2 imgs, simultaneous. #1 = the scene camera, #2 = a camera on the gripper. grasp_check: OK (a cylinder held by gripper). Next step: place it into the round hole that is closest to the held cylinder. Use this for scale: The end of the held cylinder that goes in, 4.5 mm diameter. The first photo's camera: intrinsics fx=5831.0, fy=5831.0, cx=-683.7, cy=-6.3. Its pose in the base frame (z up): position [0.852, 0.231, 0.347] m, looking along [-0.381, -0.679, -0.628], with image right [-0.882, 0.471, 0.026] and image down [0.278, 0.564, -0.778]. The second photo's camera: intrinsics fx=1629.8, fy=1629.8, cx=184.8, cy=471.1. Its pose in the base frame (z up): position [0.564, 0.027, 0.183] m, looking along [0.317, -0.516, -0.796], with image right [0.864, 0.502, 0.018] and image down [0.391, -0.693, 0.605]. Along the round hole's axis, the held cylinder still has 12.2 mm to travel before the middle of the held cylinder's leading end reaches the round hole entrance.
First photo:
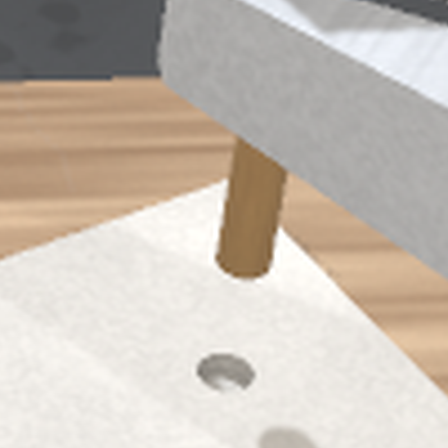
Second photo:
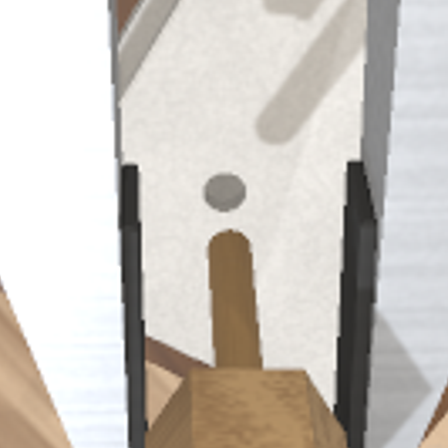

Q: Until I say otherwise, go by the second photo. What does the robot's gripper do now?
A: It's lined up and straight, so slide it straight in.
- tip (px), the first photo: (243, 260)
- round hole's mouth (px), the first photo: (225, 372)
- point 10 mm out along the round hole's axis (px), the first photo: (241, 281)
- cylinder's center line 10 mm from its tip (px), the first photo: (259, 167)
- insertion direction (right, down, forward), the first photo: [-0.03, 0.78, 0.63]
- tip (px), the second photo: (229, 249)
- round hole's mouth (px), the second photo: (224, 192)
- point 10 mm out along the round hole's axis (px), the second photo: (228, 237)
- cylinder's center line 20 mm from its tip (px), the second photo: (237, 355)
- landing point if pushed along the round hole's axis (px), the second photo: (224, 193)
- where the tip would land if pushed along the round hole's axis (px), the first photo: (224, 372)
